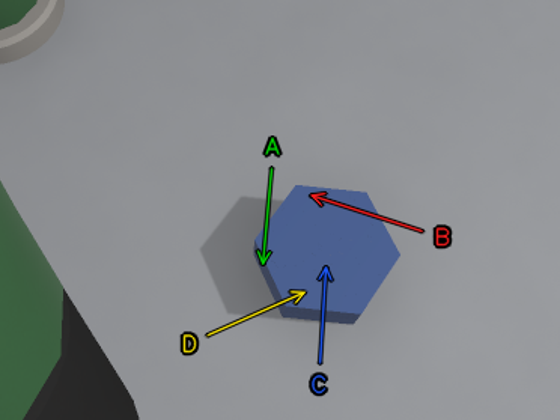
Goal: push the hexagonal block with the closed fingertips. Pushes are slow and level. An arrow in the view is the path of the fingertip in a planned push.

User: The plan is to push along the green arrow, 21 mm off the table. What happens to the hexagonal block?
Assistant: It slides, and turns counterclockwise by about 20° (seen from above).
